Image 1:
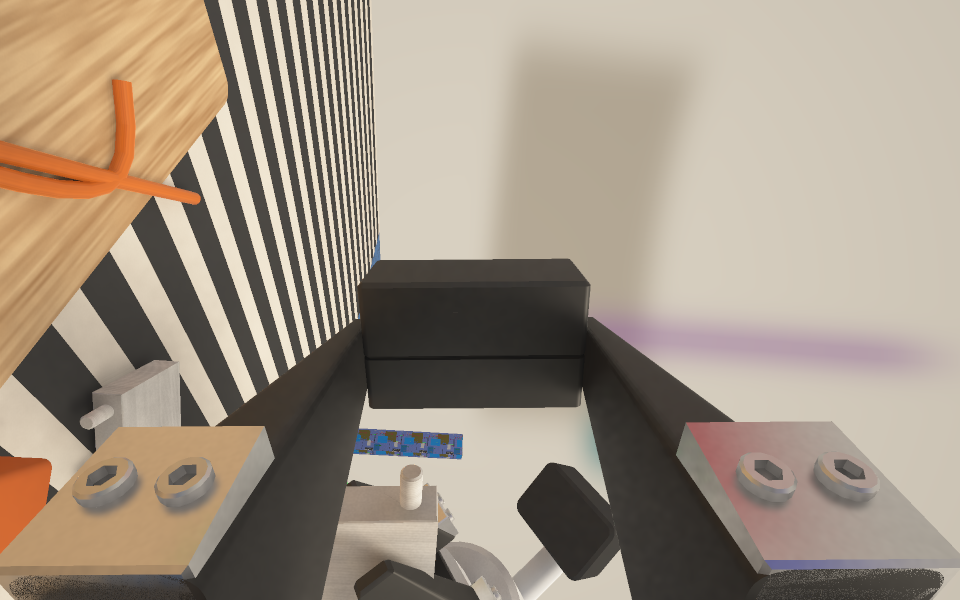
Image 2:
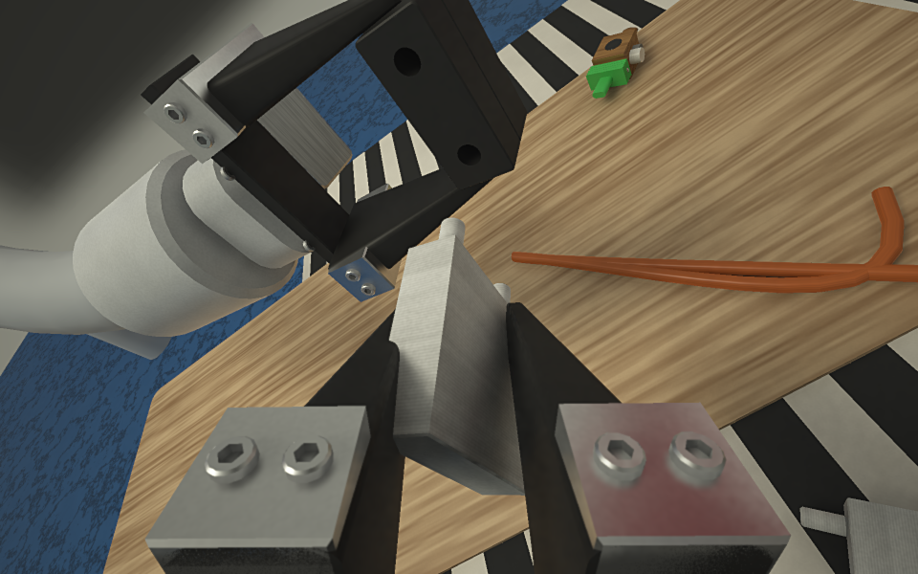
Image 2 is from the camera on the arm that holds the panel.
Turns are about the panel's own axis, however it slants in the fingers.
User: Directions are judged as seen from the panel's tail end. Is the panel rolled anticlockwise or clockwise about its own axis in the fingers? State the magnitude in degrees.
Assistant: 27.6 degrees anticlockwise
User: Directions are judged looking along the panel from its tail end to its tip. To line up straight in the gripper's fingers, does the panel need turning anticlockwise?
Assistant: no
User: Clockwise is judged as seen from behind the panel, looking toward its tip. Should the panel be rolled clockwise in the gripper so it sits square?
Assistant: yes
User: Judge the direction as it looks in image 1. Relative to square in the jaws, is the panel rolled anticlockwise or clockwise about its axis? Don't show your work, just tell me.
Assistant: clockwise
